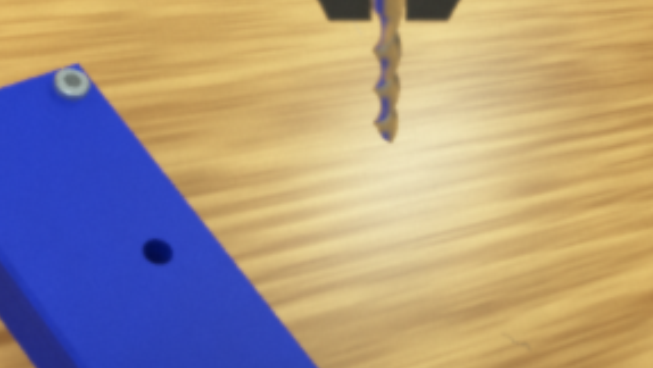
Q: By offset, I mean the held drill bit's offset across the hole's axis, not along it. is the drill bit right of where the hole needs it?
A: yes
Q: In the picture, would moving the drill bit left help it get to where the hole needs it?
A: Yes
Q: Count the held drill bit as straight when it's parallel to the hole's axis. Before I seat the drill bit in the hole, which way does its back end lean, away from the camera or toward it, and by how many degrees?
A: Toward the camera, by 21 degrees.
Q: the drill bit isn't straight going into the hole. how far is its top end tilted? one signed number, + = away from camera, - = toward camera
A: -21°
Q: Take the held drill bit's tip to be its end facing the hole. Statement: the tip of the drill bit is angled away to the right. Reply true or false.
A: true
